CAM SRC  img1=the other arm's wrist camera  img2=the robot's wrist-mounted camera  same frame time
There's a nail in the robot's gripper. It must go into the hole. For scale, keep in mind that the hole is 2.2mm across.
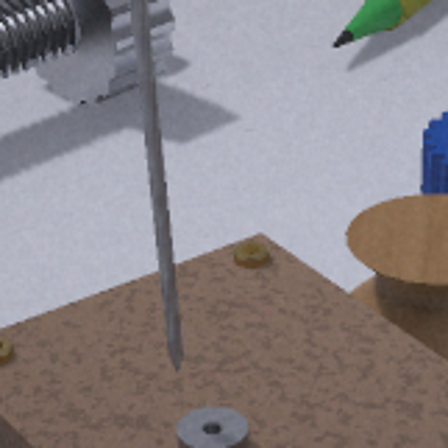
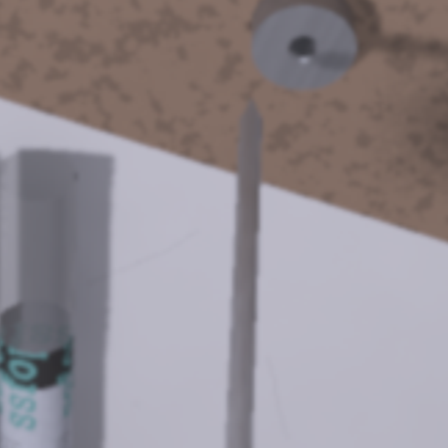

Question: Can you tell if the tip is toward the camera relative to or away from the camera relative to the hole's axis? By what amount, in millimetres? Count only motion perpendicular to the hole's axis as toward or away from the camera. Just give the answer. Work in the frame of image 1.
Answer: Away, 2.3 mm
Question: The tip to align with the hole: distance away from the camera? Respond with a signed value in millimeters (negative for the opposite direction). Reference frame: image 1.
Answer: -2.3
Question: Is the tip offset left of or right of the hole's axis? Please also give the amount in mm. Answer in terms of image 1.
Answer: Left, 3.6 mm
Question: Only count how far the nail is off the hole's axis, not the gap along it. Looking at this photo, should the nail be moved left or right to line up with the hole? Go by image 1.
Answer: It should be moved right.
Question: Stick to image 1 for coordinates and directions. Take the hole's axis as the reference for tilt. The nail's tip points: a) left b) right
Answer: b
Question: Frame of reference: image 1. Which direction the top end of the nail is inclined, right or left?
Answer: It is inclined to the left.
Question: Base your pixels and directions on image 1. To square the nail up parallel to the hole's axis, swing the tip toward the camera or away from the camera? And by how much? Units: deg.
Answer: 0°
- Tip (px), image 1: (178, 373)
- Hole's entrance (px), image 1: (212, 427)
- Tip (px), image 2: (251, 99)
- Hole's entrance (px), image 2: (303, 48)
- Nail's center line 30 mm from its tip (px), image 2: (241, 370)
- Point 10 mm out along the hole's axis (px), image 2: (306, 123)
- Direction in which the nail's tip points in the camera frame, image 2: [0.03, -0.65, 0.76]
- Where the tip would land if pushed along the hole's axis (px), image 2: (251, 51)
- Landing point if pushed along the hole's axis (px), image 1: (181, 418)
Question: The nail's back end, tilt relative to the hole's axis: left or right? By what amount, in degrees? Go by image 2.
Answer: Left, 1°
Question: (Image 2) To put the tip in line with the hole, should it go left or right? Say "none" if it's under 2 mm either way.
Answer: Right
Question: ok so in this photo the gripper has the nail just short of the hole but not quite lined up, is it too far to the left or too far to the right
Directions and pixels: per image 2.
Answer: too far to the left
